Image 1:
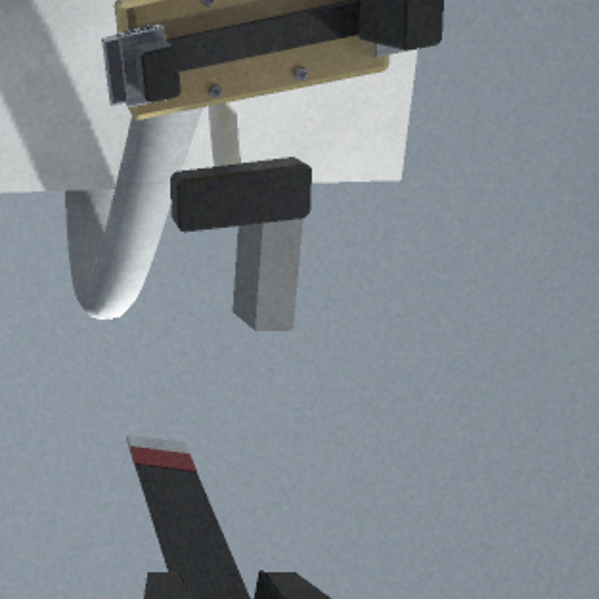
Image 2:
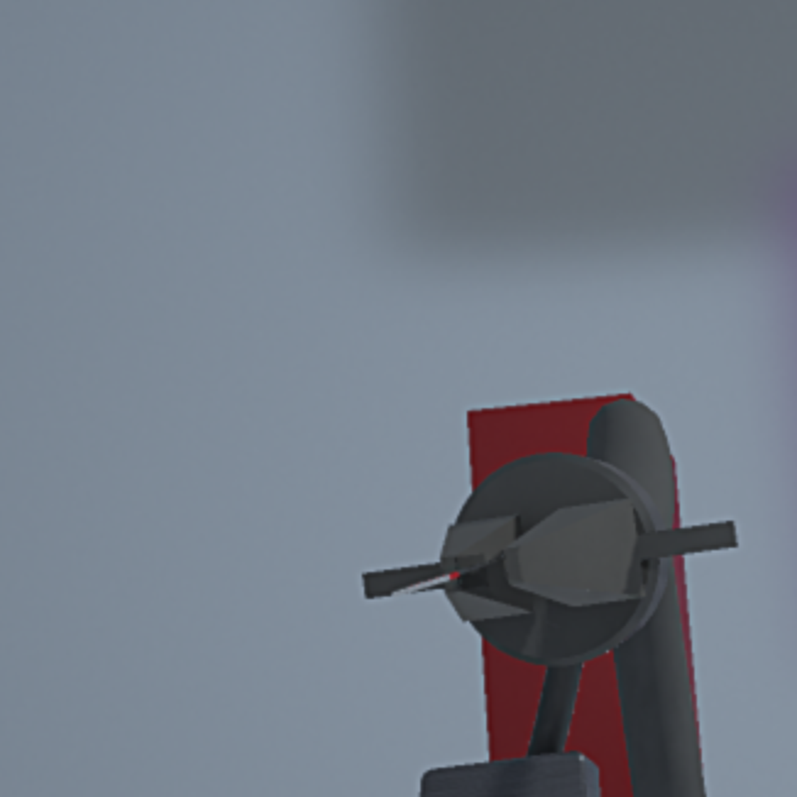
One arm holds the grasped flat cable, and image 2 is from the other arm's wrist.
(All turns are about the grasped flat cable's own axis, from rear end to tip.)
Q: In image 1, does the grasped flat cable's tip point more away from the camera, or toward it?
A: Away
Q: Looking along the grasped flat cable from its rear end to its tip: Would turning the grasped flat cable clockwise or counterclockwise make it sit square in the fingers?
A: Counterclockwise
